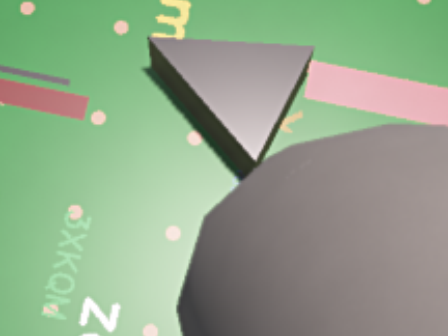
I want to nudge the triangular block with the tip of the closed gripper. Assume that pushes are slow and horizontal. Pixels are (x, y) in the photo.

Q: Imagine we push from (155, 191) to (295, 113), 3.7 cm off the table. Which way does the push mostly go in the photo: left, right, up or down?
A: right

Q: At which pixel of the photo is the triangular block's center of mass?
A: (237, 94)

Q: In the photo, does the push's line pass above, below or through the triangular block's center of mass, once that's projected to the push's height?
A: Below it

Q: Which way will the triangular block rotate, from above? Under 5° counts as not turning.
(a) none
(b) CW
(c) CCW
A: c
